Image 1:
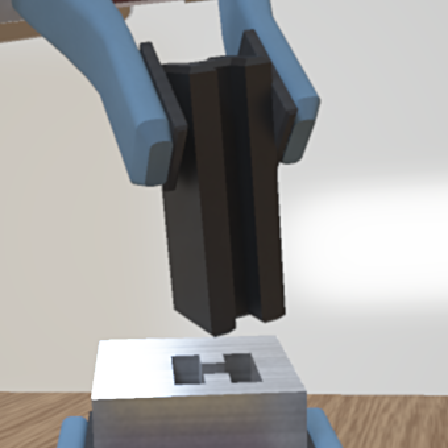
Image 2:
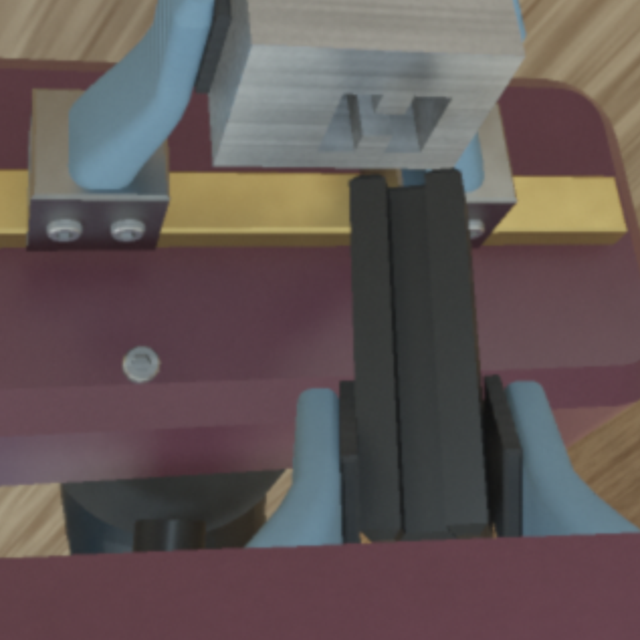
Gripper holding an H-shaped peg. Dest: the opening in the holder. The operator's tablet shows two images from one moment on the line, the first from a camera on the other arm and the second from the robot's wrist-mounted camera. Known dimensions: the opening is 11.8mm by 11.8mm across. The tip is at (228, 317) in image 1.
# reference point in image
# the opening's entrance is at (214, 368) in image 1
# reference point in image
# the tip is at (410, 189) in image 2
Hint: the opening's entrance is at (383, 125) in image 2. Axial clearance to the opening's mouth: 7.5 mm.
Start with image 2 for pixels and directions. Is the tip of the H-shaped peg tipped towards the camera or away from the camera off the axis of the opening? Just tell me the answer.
towards

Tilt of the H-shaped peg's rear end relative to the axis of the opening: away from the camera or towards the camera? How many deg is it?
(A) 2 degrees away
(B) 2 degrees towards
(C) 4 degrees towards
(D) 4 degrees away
D

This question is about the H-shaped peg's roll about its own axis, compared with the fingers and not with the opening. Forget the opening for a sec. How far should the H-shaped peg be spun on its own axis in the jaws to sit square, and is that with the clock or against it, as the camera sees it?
8 degrees with the clock

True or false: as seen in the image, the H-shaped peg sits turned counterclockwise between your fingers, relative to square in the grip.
True

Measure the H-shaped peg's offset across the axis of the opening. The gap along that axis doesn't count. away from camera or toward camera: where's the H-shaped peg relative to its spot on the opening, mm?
away from camera, 1 mm

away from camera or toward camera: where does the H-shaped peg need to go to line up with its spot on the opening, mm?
toward camera, 1 mm

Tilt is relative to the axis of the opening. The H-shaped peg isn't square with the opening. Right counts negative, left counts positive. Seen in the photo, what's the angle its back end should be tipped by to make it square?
-6°

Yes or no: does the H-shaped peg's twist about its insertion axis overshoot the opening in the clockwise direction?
No

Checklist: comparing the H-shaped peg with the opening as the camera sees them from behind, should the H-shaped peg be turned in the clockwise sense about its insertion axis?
Yes
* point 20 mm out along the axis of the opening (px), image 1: (211, 227)
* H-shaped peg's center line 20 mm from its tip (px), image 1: (217, 175)
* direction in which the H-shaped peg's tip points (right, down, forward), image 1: [0.10, 0.96, 0.27]
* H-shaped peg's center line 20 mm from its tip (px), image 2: (420, 381)
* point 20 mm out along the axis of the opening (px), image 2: (410, 300)
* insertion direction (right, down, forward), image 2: [-0.13, -0.84, 0.52]
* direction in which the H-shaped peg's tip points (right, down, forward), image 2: [-0.04, -0.89, 0.46]
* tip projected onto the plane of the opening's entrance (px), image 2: (400, 128)
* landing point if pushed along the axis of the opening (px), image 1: (229, 369)
